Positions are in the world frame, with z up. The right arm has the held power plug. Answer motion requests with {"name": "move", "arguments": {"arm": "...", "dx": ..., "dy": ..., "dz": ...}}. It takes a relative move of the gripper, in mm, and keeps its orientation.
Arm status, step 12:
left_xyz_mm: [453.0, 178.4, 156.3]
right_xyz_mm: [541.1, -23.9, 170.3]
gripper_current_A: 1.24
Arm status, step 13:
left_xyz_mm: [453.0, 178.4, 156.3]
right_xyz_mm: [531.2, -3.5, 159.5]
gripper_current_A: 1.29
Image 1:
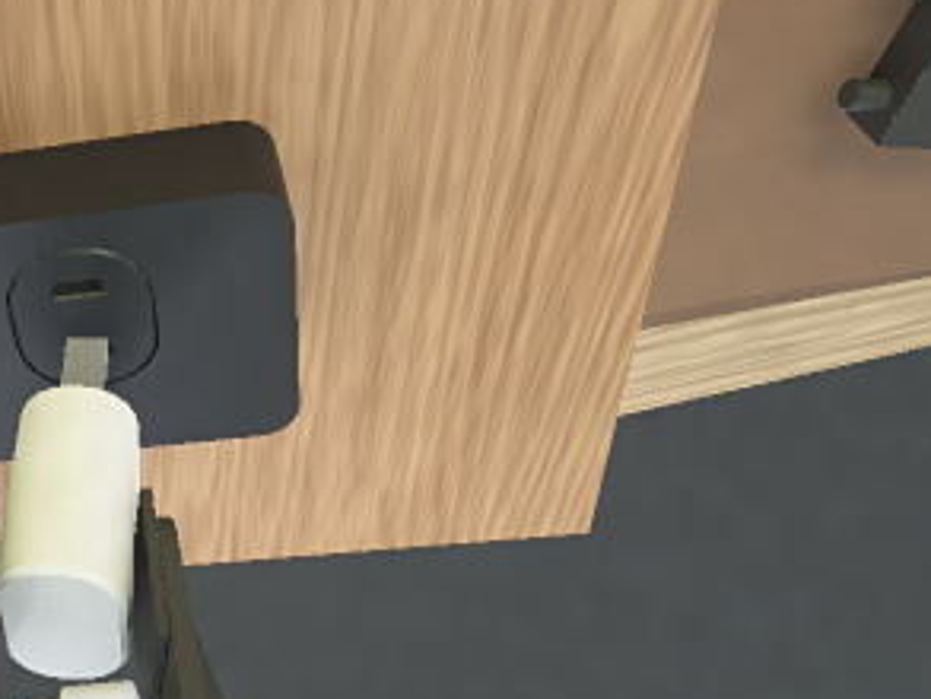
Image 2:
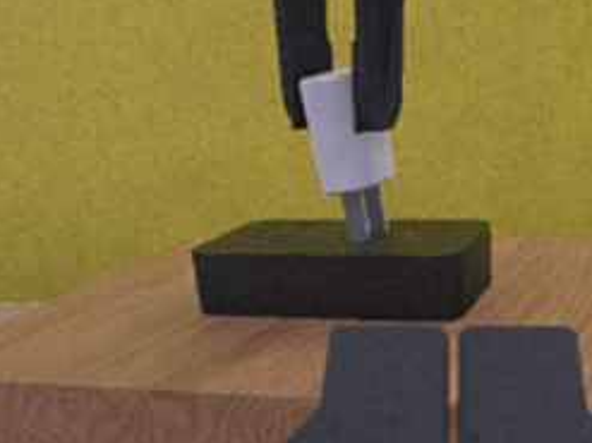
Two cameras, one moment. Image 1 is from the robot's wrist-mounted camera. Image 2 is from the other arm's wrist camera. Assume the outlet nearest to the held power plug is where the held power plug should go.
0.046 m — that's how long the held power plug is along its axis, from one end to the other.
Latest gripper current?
1.29 A

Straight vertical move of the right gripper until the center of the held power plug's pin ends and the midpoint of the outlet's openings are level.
{"name": "move", "arguments": {"arm": "right", "dx": 0.0, "dy": 0.0, "dz": -0.8}}

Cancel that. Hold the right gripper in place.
{"name": "move", "arguments": {"arm": "right", "dx": 0.0, "dy": 0.0, "dz": 0.0}}

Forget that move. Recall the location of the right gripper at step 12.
[541.1, -23.9, 170.3]
